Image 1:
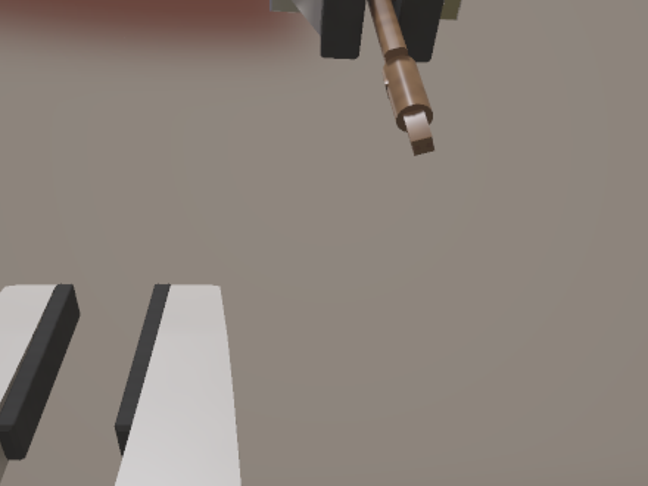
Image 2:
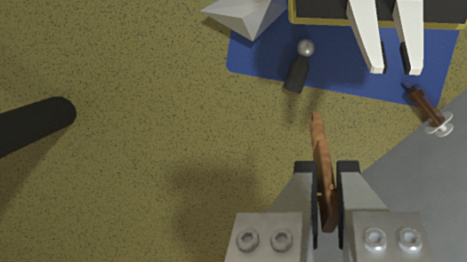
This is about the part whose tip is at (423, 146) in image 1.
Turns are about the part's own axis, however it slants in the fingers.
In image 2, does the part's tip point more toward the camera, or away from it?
away

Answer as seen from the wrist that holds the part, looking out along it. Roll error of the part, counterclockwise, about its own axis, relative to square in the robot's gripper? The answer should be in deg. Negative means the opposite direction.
-17.3

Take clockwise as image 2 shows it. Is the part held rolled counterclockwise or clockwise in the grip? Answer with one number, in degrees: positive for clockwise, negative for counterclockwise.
17.3
